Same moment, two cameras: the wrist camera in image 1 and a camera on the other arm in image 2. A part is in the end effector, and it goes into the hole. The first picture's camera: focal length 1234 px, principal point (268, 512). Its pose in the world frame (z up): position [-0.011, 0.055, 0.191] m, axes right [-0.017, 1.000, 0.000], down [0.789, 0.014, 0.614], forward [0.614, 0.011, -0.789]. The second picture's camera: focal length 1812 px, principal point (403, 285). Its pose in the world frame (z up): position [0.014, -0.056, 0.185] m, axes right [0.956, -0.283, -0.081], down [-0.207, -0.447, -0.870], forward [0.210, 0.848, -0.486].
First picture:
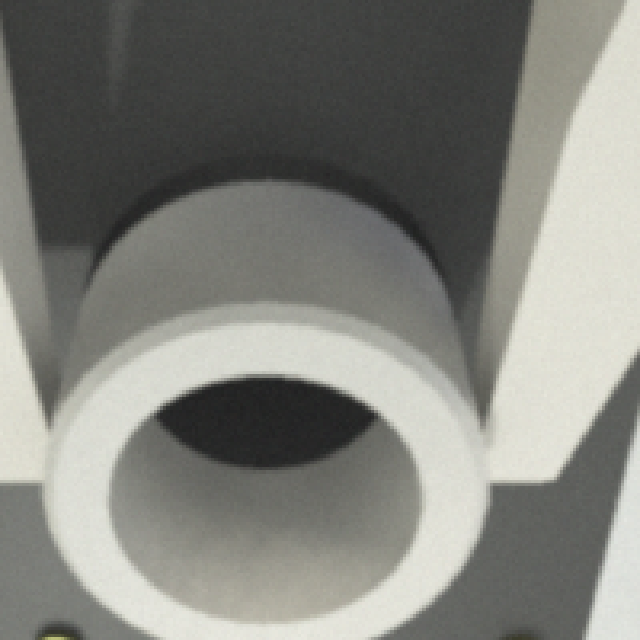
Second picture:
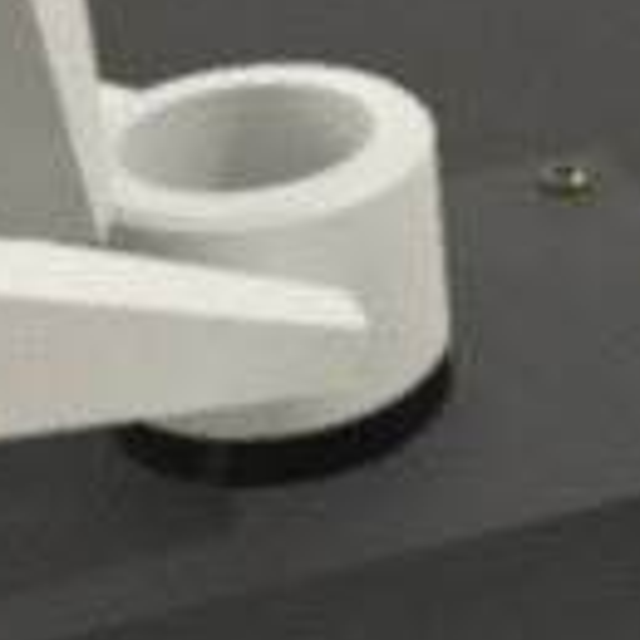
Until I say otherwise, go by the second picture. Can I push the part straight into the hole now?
Yes. It's lined up and straight, so push it straight in.
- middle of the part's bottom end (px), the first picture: (266, 362)
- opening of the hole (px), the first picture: (266, 331)
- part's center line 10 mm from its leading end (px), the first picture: (265, 448)
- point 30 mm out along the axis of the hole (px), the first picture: (265, 632)
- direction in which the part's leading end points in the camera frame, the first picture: [0.00, -0.61, 0.79]
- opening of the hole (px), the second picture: (278, 385)
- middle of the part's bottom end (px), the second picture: (272, 338)
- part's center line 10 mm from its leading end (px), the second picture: (255, 213)
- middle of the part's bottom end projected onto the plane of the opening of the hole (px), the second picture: (279, 385)
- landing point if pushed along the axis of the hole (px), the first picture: (266, 331)

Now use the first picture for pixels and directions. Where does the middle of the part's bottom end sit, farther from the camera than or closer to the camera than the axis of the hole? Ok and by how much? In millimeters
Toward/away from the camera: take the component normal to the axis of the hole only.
0 mm
